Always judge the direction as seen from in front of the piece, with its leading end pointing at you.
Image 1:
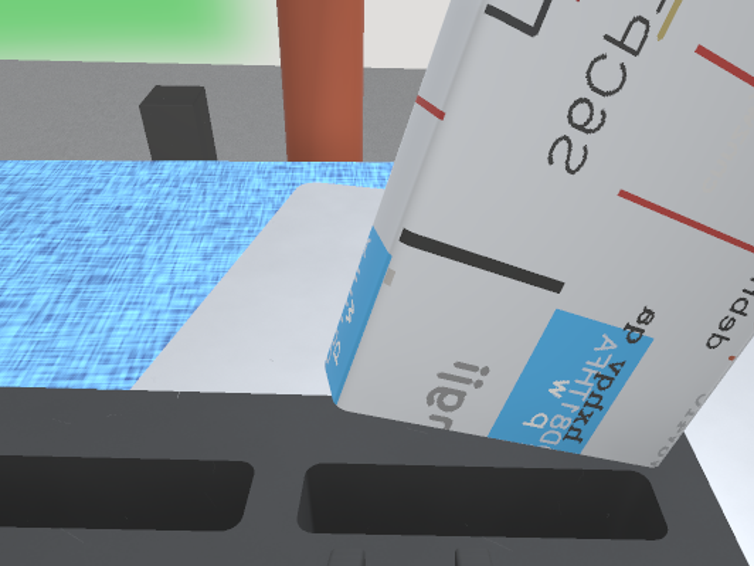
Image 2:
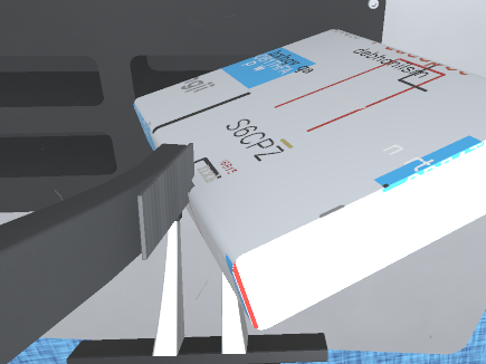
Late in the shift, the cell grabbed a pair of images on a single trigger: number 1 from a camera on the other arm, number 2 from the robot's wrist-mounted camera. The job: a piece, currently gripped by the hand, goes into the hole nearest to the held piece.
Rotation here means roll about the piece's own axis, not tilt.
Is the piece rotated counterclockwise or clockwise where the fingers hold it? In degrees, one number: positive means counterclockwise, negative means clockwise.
-15.2
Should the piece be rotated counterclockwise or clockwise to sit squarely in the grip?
Counterclockwise
